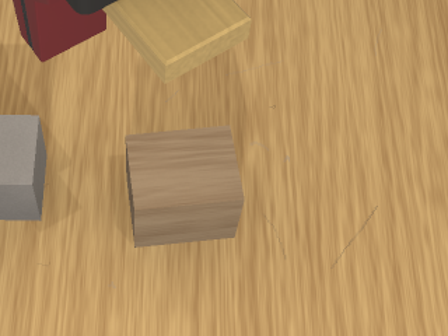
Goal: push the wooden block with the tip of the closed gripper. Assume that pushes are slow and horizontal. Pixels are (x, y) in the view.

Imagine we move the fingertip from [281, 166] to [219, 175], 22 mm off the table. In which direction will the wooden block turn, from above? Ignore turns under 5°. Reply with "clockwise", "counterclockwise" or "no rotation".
no rotation
